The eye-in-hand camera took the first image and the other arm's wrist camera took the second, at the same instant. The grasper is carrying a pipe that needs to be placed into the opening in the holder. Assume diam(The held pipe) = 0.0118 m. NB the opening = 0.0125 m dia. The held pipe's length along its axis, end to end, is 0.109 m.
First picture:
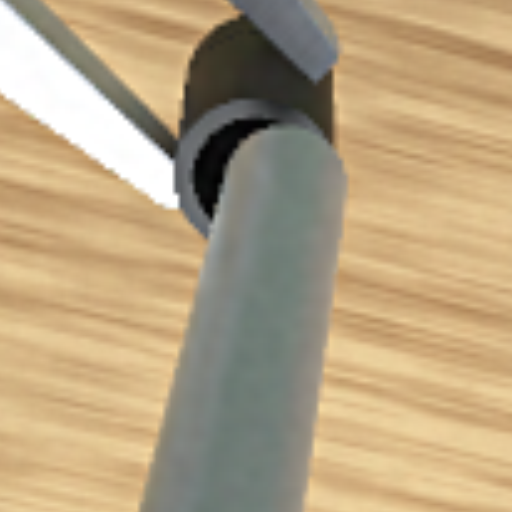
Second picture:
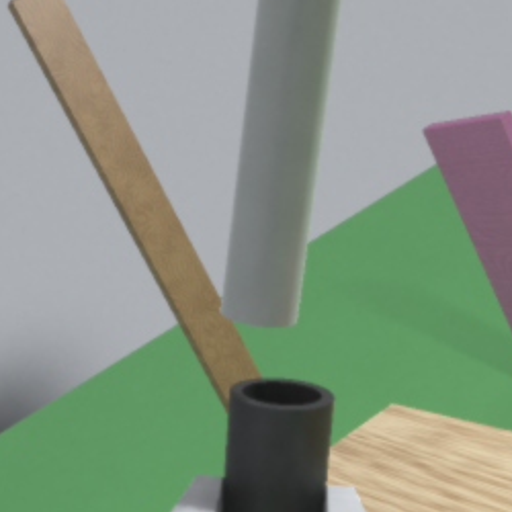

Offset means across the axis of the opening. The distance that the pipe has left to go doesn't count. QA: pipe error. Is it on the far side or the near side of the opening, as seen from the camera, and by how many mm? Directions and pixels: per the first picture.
Near side, 3.2 mm
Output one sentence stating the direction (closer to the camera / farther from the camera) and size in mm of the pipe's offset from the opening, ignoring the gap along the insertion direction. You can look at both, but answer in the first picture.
The pipe is 3.2 mm closer to the camera.
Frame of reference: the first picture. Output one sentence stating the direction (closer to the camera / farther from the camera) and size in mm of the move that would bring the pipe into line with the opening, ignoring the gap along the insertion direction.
Move it 3.2 mm farther from the camera.
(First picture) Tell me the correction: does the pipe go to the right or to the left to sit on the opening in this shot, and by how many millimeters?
To the left, 3.1 millimeters
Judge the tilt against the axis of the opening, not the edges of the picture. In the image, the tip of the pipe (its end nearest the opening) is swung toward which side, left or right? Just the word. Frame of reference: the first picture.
right
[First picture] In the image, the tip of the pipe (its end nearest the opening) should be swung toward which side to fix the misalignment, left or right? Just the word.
left
